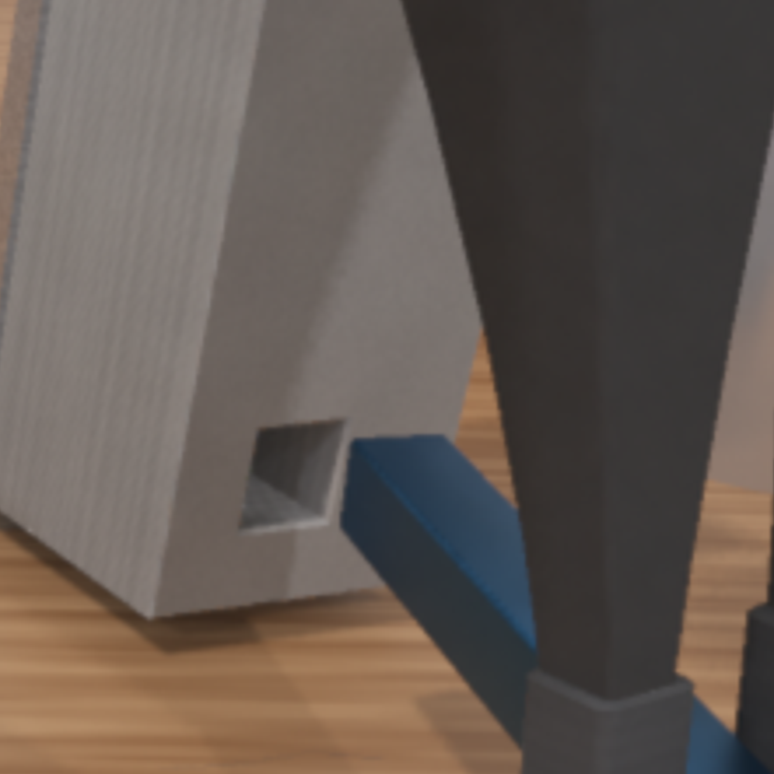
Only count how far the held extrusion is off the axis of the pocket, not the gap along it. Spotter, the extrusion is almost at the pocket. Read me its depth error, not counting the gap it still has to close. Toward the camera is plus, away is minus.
+7 mm
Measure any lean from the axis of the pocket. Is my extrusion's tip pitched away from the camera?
Yes.
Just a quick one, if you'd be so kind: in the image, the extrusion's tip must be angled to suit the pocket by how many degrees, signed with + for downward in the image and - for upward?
+9°
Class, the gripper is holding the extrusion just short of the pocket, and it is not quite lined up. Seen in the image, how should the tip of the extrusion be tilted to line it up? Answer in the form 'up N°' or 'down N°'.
down 9°
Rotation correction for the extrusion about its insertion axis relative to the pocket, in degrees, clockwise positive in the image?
+5
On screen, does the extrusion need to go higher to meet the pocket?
No
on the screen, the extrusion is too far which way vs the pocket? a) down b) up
b
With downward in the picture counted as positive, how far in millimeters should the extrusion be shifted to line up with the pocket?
+5 mm
